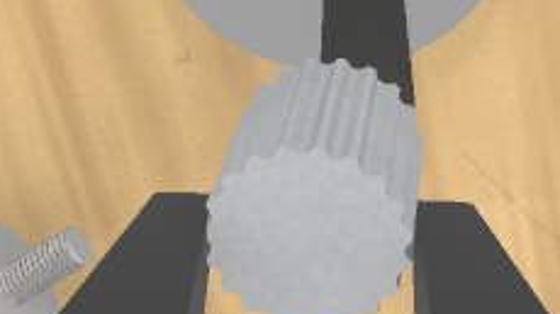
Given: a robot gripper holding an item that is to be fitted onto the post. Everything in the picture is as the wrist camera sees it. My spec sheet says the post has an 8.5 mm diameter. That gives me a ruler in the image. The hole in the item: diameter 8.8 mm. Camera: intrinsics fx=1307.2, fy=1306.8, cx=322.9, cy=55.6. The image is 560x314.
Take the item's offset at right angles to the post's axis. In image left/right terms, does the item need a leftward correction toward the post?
No
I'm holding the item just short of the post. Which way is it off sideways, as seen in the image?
Left.
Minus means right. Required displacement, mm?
-3 mm
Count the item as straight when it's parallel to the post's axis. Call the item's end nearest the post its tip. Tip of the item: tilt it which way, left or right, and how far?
6° to the left
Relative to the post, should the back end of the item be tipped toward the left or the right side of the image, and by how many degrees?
Toward the right side, 6 degrees
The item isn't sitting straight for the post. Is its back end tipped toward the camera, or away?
Toward
